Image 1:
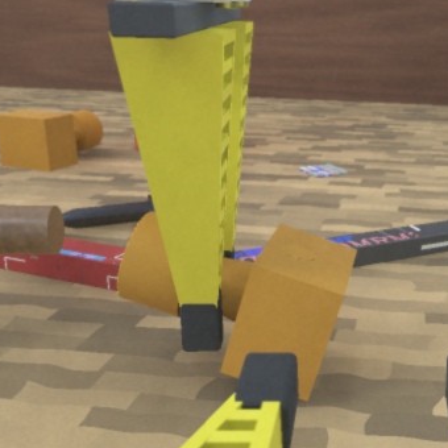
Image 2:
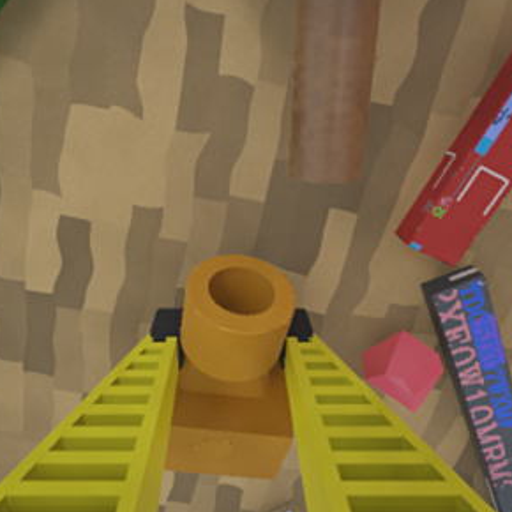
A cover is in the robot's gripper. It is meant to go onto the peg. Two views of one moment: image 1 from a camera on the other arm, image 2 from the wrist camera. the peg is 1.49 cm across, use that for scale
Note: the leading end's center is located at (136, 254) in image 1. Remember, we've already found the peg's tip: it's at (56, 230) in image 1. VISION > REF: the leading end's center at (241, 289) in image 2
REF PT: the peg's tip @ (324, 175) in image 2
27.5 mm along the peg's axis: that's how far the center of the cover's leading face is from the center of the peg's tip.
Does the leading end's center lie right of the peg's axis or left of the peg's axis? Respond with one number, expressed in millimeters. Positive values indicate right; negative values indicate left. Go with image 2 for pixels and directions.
-16.7
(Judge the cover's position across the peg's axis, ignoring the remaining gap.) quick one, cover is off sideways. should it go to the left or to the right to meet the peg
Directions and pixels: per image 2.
to the right
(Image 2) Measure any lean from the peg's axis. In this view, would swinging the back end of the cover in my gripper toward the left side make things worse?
Yes
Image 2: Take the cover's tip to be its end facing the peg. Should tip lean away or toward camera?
away
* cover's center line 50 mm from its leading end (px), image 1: (303, 310)
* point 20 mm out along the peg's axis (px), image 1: (123, 230)
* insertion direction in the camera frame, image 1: [-1.00, 0.00, -0.08]
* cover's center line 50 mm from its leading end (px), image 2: (215, 405)
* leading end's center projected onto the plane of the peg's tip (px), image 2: (243, 173)
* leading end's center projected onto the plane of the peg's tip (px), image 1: (37, 254)
